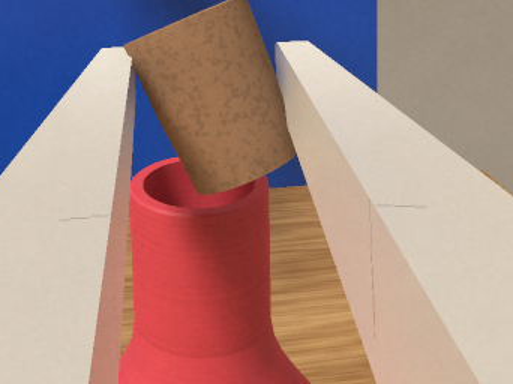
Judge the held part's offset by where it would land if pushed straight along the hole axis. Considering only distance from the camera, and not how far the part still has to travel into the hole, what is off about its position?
It is too close to the camera
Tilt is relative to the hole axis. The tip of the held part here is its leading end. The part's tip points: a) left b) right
b
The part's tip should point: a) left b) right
a
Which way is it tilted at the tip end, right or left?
right
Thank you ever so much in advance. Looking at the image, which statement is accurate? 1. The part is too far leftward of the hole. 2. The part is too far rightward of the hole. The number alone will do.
2
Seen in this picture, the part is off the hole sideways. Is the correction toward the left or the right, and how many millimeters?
Toward the left, 8 mm
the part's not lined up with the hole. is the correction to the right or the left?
to the left
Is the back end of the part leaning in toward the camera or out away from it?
away
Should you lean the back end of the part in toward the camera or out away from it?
toward
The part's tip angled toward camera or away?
toward
